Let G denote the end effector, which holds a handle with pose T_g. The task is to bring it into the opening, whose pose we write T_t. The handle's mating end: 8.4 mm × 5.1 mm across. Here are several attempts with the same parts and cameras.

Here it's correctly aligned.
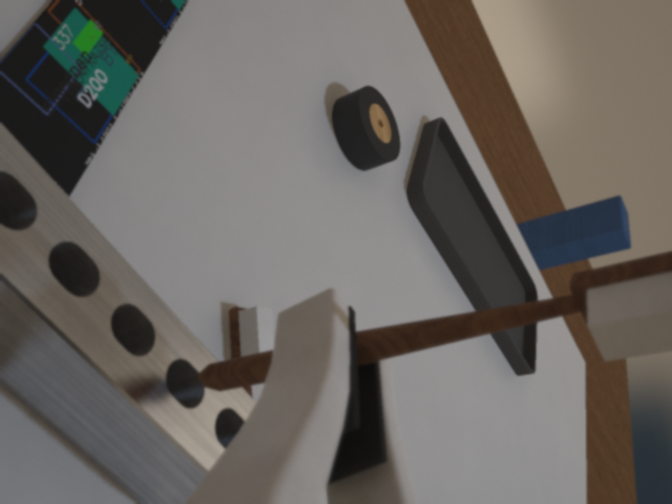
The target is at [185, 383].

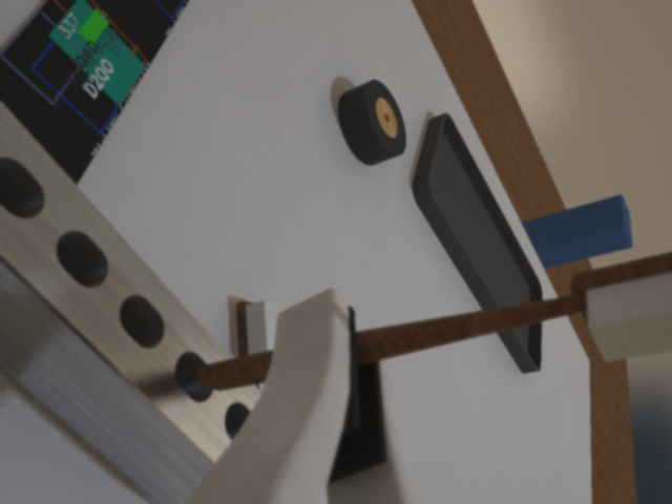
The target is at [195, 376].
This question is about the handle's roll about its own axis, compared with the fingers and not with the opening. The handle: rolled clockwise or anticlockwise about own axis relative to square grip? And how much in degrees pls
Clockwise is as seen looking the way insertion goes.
0 deg

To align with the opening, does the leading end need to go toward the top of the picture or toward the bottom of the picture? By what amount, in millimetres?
Up, 1 mm

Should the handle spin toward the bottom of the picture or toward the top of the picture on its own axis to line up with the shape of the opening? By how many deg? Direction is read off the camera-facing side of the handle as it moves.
0 deg

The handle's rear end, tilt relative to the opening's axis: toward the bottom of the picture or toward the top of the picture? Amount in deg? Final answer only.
0 deg

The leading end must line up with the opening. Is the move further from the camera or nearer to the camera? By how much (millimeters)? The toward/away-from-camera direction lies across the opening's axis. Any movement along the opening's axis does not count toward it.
Nearer, 1 mm

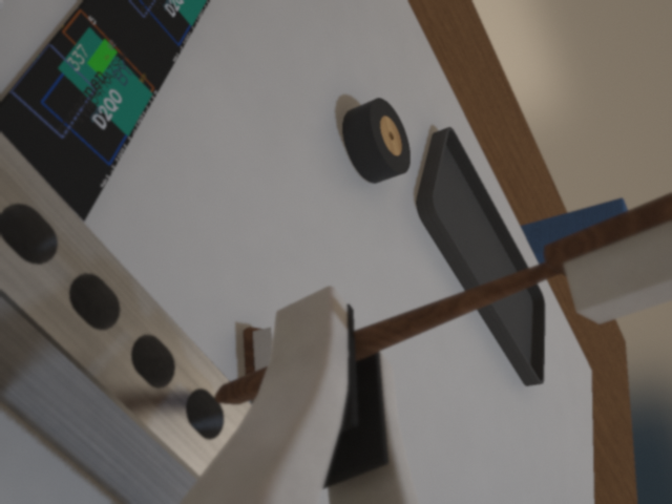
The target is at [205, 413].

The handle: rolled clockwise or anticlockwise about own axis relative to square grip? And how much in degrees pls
Anticlockwise, 28 deg

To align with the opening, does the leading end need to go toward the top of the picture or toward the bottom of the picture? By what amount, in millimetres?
Down, 3 mm

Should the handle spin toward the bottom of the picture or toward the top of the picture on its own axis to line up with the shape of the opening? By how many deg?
Up, 28 deg

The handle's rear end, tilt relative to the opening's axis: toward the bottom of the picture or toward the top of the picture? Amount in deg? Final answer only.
Up, 7 deg

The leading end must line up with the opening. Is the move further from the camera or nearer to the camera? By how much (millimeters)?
Nearer, 3 mm

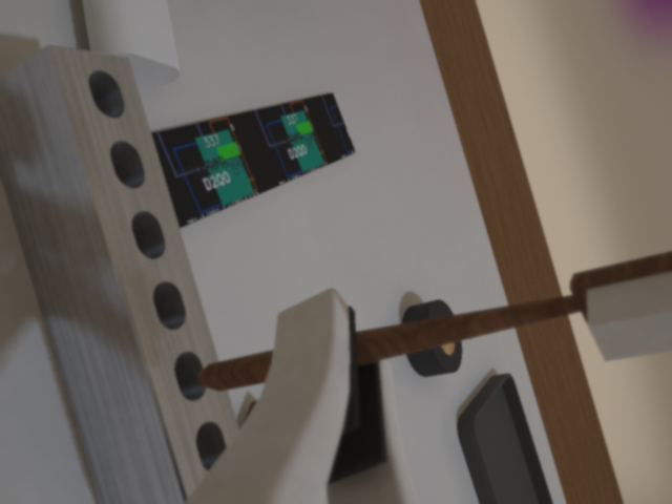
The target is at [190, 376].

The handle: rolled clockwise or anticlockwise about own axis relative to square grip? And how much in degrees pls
0 deg

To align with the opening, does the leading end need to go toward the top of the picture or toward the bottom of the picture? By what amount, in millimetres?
Up, 2 mm

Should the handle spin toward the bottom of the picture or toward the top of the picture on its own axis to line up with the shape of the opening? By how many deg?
Up, 33 deg

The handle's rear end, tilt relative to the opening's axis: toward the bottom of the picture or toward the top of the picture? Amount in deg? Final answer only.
0 deg

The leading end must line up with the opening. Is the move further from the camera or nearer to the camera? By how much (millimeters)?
Further, 12 mm

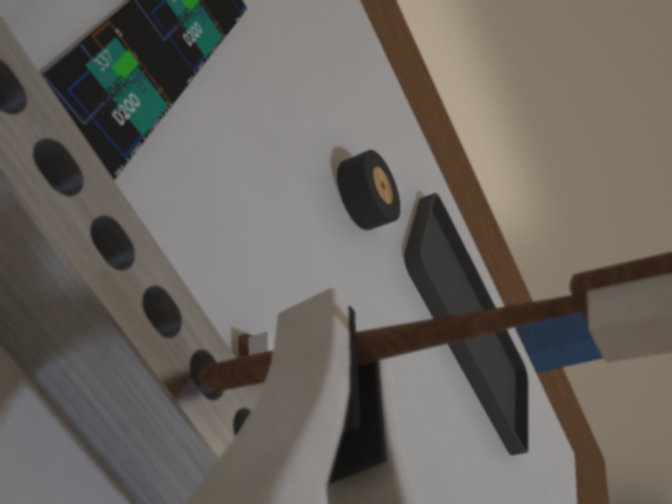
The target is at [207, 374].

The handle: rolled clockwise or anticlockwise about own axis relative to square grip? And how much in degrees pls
Anticlockwise, 3 deg

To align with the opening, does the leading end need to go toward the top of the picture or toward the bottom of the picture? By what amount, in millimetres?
Up, 1 mm

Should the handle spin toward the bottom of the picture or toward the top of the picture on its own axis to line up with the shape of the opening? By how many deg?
Up, 12 deg

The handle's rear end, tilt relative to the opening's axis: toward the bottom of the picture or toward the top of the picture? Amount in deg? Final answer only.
Down, 3 deg

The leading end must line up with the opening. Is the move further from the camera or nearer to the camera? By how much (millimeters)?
Further, 2 mm

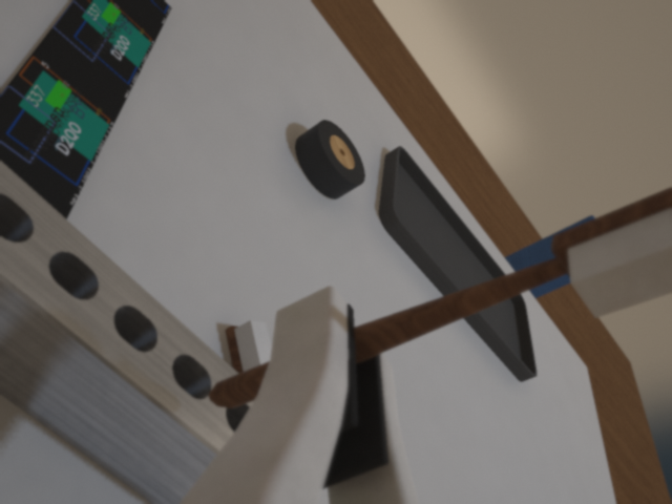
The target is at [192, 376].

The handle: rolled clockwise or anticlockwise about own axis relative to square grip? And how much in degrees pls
Anticlockwise, 1 deg

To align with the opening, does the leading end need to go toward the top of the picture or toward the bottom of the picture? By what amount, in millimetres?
Up, 8 mm

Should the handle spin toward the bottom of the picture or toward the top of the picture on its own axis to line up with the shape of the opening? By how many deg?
0 deg

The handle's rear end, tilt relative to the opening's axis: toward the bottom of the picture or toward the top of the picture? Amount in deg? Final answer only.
Down, 3 deg

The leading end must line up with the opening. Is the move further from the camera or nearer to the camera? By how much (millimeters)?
Further, 7 mm

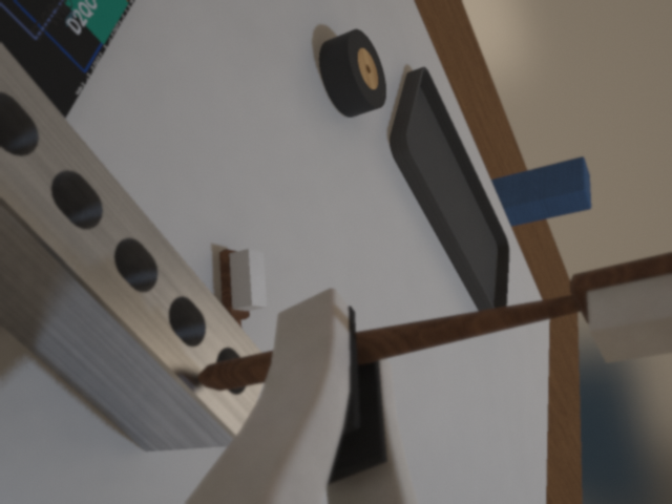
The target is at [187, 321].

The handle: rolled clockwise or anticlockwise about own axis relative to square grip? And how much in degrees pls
Anticlockwise, 4 deg

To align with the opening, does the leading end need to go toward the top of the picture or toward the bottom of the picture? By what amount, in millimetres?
Up, 16 mm

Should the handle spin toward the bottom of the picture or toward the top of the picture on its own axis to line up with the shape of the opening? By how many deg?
Up, 1 deg

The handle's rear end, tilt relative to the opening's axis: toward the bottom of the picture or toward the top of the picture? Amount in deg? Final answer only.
Up, 3 deg

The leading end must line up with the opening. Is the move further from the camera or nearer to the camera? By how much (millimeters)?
Nearer, 2 mm
